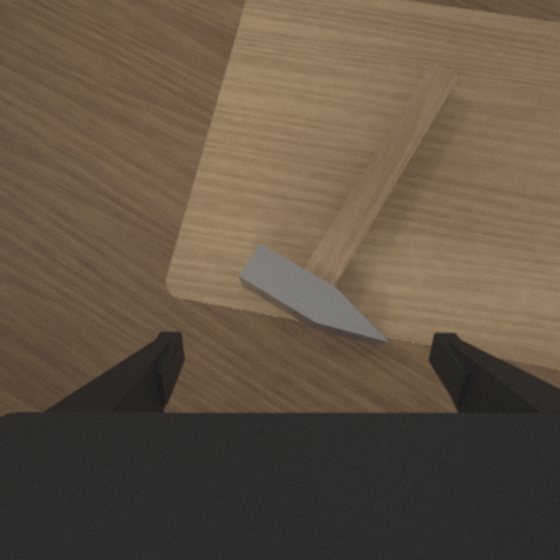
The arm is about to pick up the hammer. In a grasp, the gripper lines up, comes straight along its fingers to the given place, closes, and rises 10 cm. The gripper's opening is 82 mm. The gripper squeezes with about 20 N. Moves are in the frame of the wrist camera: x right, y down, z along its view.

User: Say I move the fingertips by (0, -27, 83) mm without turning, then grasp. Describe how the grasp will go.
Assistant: It's held firmly, and lifts cleanly.

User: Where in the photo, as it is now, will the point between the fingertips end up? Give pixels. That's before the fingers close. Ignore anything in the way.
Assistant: (295, 271)
